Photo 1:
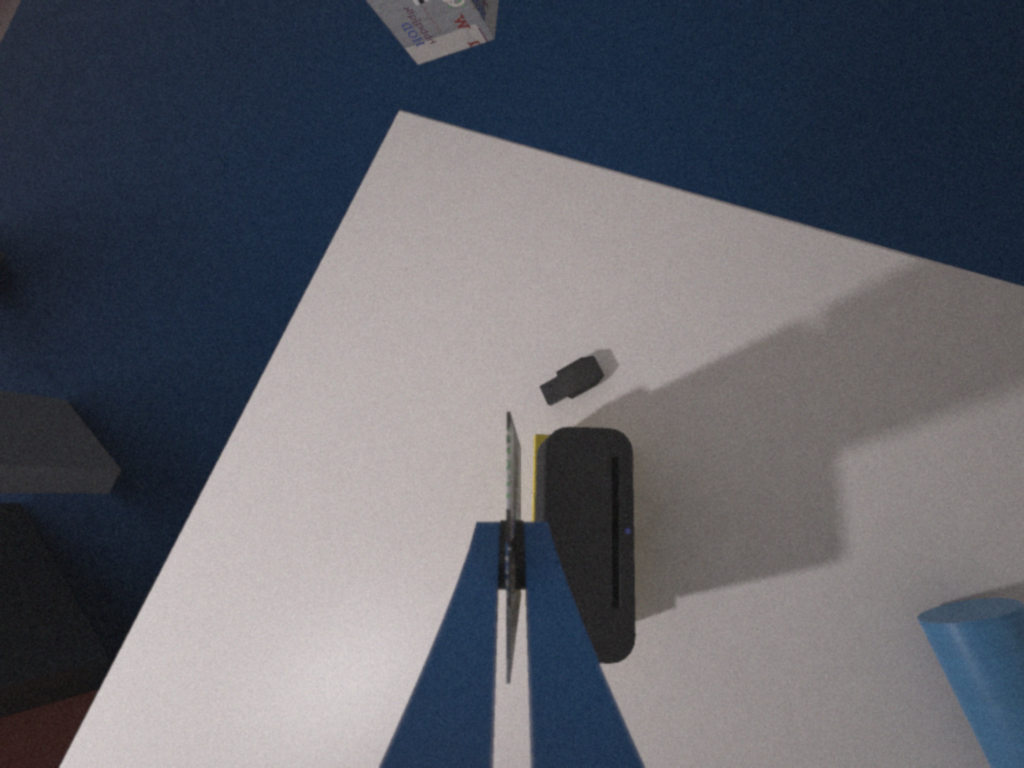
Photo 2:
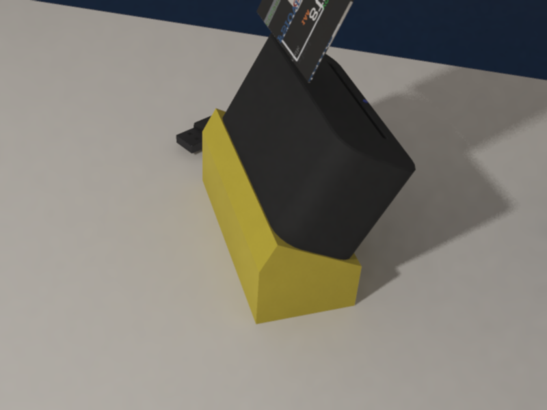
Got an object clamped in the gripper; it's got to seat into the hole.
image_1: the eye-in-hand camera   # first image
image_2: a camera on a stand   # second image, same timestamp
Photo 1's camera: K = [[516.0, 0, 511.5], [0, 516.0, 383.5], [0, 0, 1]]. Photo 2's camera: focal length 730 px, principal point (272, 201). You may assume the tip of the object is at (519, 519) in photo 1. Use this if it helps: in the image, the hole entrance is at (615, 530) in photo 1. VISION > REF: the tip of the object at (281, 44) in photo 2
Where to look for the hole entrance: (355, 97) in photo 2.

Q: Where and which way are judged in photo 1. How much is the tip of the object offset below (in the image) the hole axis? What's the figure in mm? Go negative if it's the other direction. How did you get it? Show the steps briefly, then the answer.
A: Leading end at (519, 519), hole at (615, 530)
Gap along the axis ≈ 6.6 mm
Pushed straight in, it lands at (519, 518)
Its miss has a component of 11.9 px toward the top of the picture
Scale that way ≈ 2.71 px/mm
Offset = 11.9 / 2.71 = 4.4 mm
Answer: -4.4
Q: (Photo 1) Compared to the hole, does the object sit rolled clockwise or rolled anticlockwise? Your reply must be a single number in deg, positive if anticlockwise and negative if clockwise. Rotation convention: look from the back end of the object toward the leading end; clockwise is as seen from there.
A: 2
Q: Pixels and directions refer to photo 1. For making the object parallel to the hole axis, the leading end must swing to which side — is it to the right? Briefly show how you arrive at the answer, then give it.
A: Leading end at (519, 519)
50 mm back along its center line: (514, 528)
If it were straight, that would be at (527, 530)
The difference has a component of 13.2 px to the left
At about 3.64 px/mm, that's 13.2 / 3.64 = 3.6 mm
Its back end leans asin(3.6 / 50) = 4° that way, so its leading end points to the right
Answer: No
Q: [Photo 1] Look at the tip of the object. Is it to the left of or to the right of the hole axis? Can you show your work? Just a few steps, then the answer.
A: Leading end at (519, 519), hole at (615, 530)
Gap along the axis ≈ 6.6 mm
Pushed straight in, it lands at (519, 518)
Its miss has a component of 96.5 px to the left
Scale that way ≈ 2.61 px/mm
Offset = 96.5 / 2.61 = 37.0 mm
Answer: Left
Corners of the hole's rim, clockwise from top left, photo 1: (611, 456), (618, 456), (619, 608), (612, 607)
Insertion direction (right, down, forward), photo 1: [-0.03, 0.20, 0.98]
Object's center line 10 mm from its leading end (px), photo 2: (293, 19)
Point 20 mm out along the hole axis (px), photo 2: (385, 52)
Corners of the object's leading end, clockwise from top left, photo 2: (257, 13), (259, 14), (308, 81), (306, 80)
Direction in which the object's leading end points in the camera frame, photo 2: [-0.43, 0.78, 0.46]
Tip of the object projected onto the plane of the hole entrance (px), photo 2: (271, 60)
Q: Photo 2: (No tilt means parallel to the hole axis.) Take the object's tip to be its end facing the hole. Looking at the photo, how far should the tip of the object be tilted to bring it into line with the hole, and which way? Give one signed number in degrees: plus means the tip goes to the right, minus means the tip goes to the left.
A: -4°
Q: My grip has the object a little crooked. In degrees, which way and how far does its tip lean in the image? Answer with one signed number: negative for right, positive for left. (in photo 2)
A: -4°
